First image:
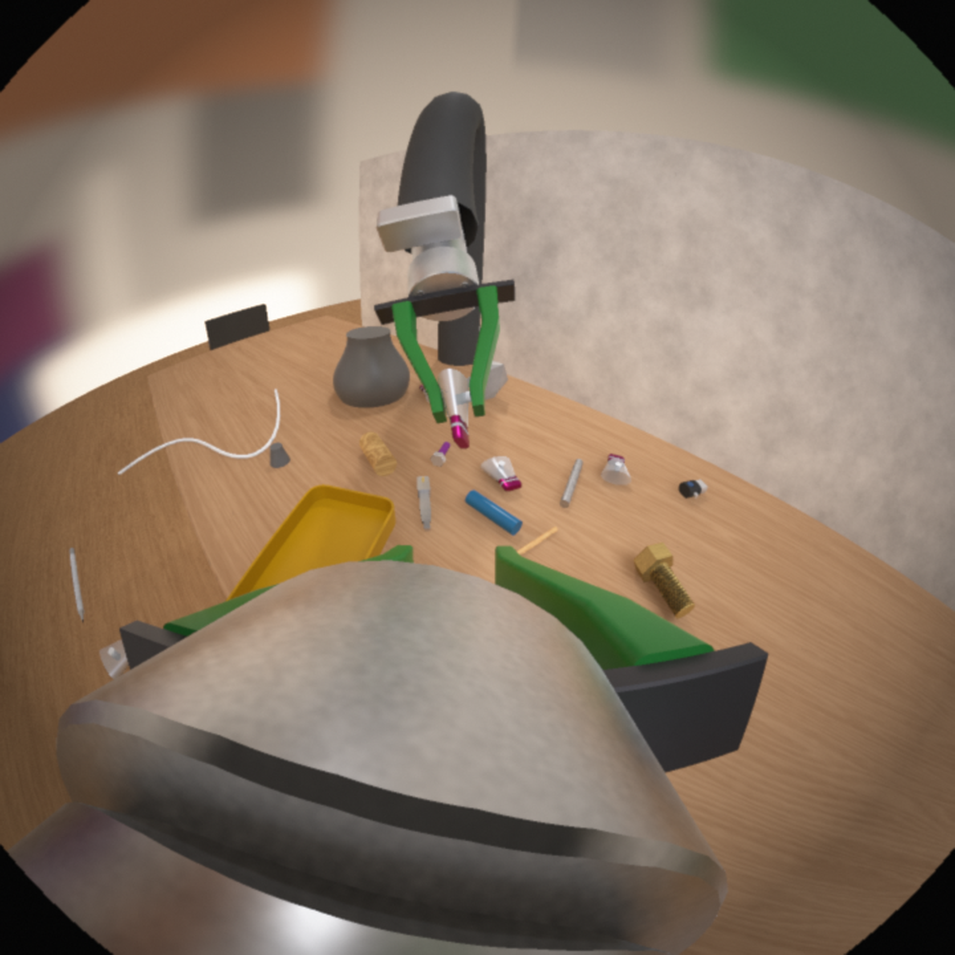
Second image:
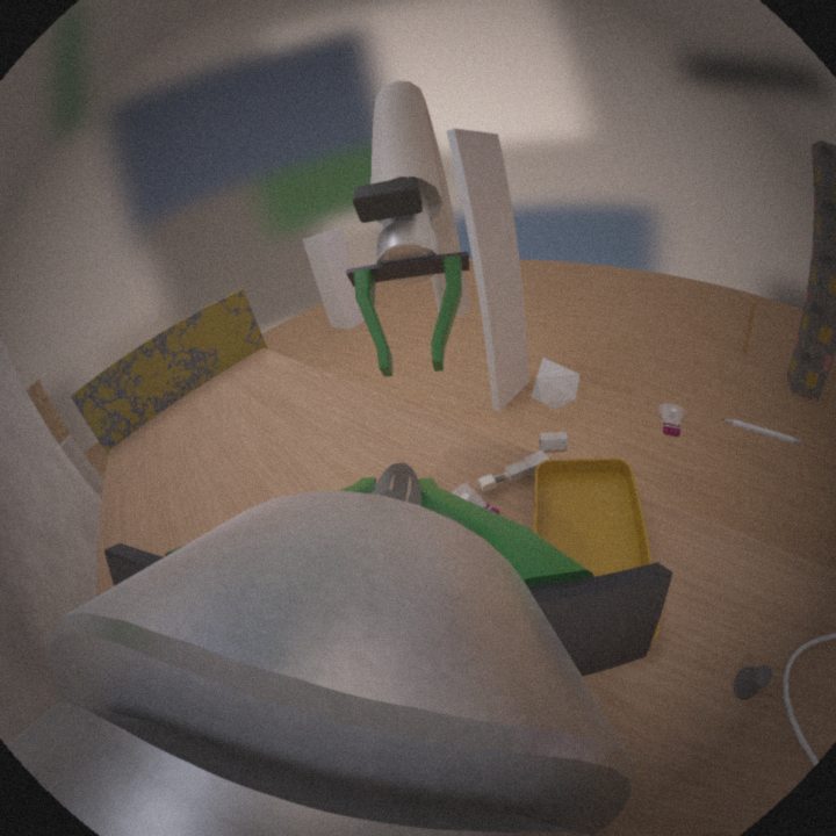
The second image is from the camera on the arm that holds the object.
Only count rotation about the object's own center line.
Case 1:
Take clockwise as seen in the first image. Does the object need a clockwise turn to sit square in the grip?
Yes
